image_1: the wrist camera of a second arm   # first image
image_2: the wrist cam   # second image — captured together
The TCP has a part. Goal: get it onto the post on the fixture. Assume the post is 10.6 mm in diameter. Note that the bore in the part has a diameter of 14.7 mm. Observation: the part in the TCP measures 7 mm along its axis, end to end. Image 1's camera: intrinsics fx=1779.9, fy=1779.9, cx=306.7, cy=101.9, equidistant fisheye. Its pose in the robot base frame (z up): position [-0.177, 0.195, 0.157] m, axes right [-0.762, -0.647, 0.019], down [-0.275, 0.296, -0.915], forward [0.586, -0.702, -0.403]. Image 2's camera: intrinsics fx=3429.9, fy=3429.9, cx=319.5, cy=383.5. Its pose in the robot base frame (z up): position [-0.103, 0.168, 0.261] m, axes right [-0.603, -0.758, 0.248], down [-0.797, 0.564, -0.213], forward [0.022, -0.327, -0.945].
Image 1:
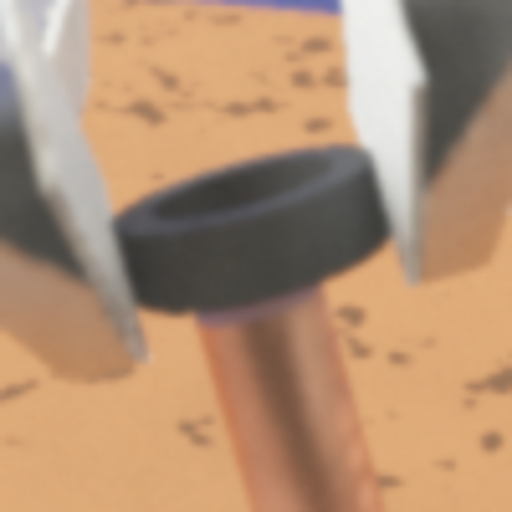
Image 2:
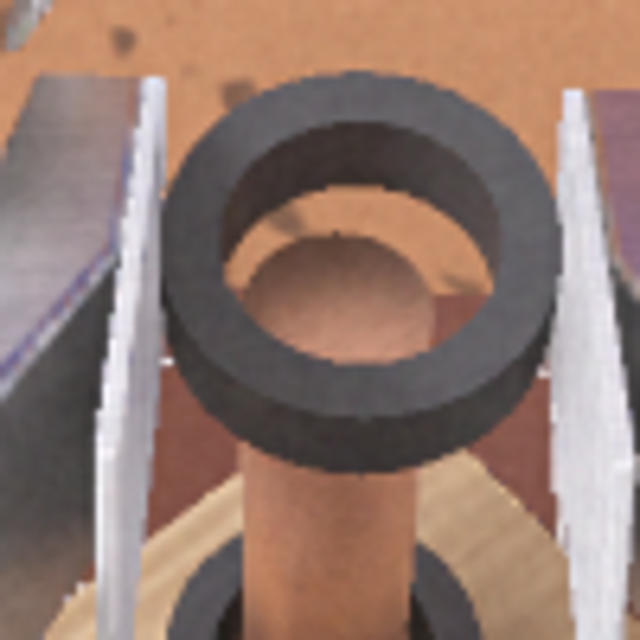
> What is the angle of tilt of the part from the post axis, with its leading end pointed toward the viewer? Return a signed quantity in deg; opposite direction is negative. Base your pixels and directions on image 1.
0
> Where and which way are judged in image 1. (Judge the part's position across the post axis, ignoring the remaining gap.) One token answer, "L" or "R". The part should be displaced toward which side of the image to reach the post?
L
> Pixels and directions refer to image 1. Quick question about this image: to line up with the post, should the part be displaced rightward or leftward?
It should be displaced leftward.
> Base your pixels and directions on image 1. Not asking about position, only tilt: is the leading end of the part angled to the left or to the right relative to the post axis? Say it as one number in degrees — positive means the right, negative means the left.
0
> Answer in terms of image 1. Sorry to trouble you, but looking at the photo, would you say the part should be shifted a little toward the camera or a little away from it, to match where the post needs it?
away
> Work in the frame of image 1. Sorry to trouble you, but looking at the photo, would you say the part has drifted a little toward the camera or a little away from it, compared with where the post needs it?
toward
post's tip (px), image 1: (258, 301)
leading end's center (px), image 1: (263, 267)
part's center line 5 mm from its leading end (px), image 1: (246, 206)
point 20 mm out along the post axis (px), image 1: (190, 57)
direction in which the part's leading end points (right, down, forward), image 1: [0.26, 0.95, 0.17]
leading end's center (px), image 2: (357, 303)
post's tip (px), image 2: (337, 314)
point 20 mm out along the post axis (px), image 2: (344, 109)
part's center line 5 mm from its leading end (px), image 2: (360, 255)
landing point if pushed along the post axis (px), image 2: (356, 329)
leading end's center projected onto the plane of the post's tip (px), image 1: (272, 300)
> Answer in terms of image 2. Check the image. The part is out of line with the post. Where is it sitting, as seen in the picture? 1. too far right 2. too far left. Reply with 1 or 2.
1
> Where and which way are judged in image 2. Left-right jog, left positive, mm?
1.1 mm
